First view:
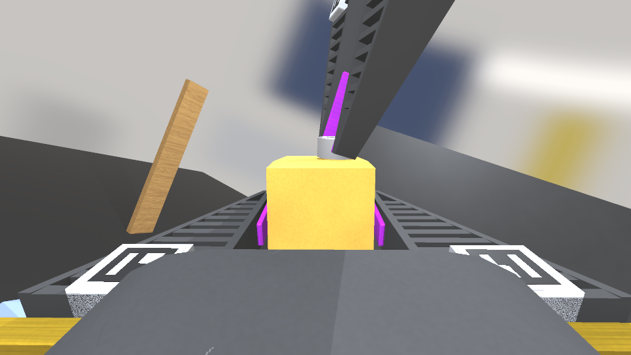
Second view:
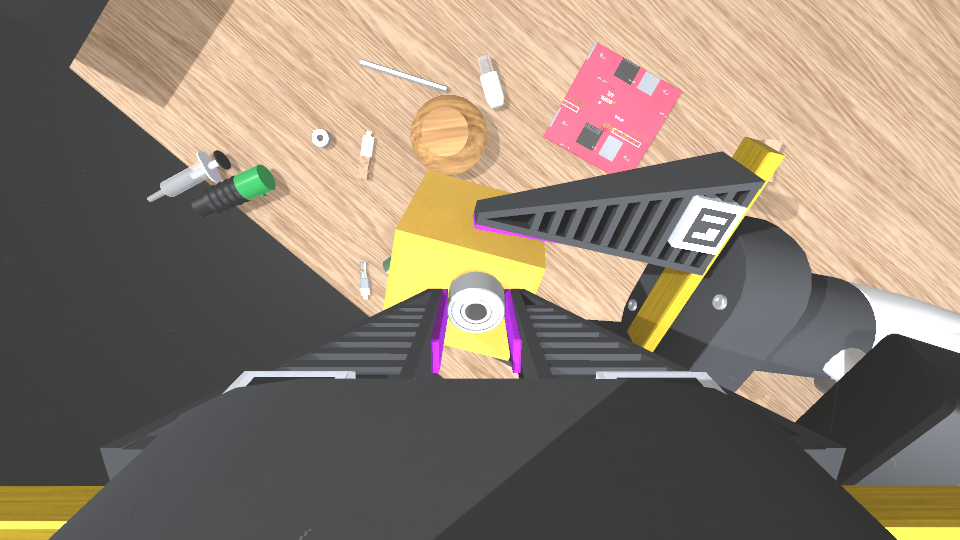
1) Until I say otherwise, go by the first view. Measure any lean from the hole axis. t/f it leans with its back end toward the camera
true

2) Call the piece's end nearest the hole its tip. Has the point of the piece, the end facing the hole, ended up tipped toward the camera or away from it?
Away from it
